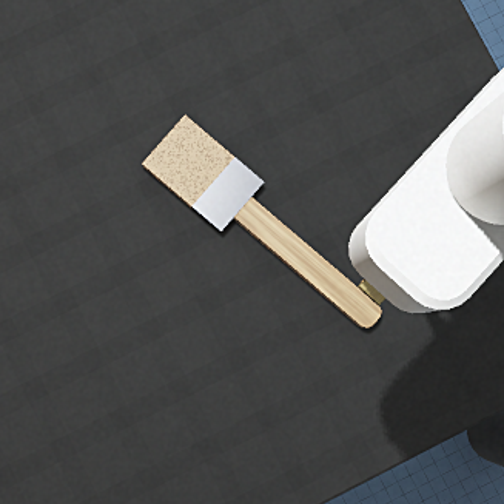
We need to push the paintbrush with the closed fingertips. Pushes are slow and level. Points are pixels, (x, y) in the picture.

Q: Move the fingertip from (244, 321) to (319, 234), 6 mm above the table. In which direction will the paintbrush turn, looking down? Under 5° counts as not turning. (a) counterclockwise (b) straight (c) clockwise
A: a
